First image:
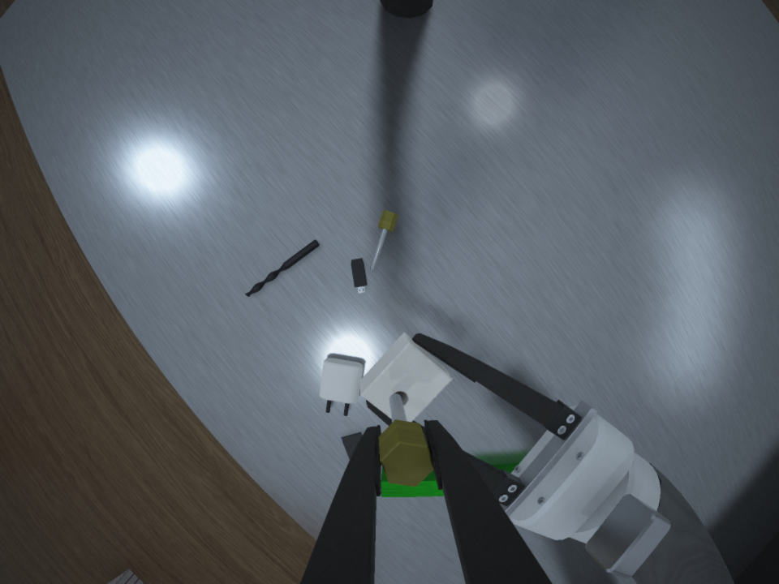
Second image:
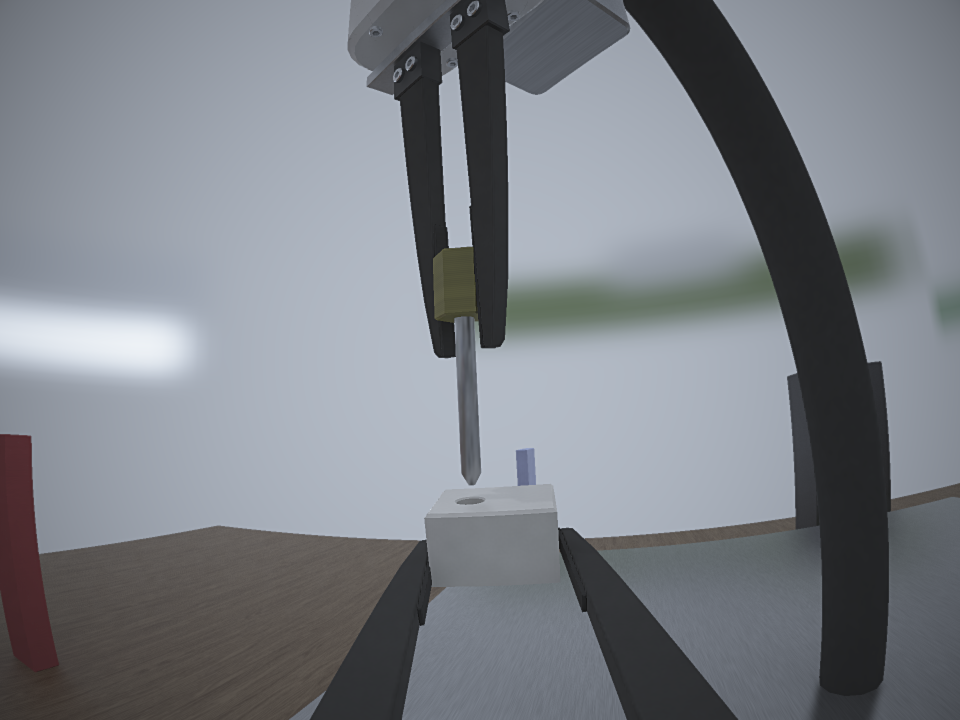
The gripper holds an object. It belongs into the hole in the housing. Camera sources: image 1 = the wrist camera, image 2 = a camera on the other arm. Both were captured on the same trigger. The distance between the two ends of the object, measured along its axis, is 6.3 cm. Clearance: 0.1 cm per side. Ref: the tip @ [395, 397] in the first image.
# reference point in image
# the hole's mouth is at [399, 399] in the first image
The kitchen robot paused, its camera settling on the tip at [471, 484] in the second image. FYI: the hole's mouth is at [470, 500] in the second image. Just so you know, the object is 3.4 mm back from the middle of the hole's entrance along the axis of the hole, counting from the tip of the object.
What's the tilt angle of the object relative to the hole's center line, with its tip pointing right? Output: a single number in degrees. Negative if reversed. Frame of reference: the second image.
-1.8

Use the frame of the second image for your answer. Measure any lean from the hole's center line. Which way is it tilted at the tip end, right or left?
left

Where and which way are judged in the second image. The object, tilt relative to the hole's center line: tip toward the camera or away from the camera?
Toward

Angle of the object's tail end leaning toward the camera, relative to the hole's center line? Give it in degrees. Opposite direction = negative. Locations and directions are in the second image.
-3.9

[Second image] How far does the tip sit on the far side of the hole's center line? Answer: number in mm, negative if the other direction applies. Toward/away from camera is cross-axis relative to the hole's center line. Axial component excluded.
+4

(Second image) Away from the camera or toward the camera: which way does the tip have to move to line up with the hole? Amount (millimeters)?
Toward, 4 mm
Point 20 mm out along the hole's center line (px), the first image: [405, 418]
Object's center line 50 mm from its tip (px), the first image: [404, 446]
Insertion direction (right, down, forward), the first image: [-0.08, -0.13, 0.99]
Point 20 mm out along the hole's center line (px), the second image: [464, 426]
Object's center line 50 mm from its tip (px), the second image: [463, 301]
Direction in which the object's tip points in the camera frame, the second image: [0.05, 0.99, -0.09]
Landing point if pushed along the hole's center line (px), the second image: [472, 497]
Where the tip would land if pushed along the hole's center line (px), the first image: [394, 394]

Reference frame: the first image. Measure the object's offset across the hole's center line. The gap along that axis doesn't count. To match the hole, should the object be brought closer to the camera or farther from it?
Farther

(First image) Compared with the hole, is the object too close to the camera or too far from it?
Too close
